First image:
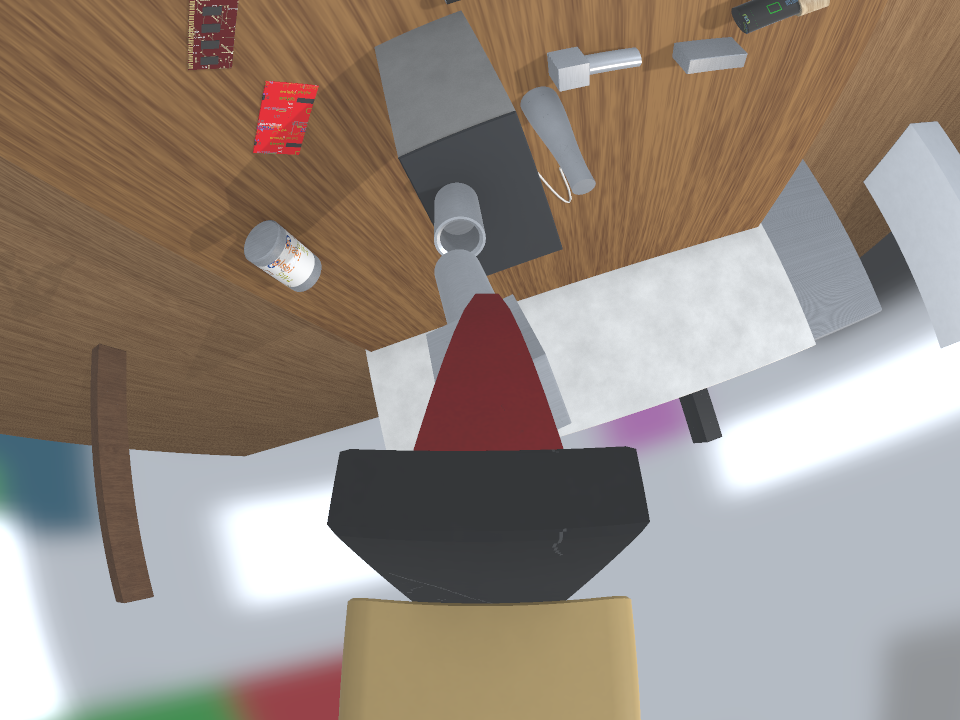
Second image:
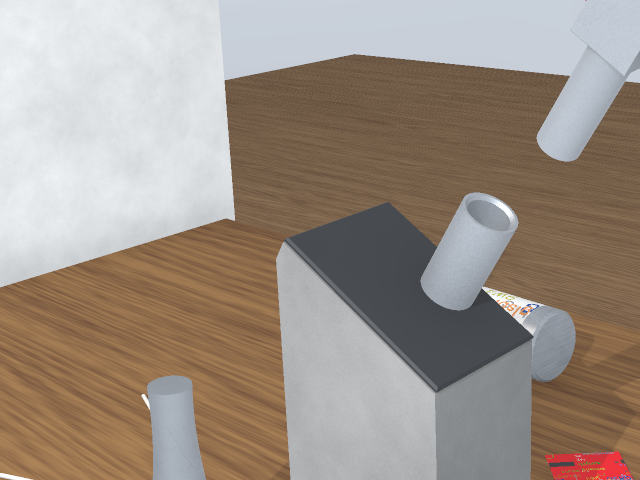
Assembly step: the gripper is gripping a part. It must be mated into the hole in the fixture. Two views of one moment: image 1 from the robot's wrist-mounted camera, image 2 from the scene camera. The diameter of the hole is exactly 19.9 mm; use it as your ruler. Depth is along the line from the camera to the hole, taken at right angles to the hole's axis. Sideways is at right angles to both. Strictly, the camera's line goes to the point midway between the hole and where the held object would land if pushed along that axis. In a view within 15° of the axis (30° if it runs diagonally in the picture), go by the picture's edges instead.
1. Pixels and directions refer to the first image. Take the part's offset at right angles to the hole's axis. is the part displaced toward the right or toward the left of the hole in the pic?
toward the left
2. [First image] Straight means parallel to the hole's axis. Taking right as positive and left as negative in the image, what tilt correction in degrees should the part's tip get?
7°
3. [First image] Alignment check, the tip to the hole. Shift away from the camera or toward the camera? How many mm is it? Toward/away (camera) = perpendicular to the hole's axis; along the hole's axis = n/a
Away, 11.6 mm
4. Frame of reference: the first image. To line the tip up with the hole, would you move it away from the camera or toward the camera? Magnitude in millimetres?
Away, 11.6 mm
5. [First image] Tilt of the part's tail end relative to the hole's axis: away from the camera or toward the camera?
Toward
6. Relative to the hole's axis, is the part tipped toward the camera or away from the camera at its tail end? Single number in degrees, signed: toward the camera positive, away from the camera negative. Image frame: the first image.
7
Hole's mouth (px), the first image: [459, 239]
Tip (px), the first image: [457, 270]
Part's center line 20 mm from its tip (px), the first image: [466, 294]
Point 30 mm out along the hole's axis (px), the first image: [463, 271]
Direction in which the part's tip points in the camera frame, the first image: [-0.20, -0.60, 0.77]
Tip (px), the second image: [558, 144]
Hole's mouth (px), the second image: [490, 212]
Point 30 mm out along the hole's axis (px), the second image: [521, 158]
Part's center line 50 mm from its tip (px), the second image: [615, 48]
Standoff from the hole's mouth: 46.7 mm
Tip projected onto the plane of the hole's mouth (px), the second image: [508, 230]
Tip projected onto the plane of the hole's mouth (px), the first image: [453, 219]
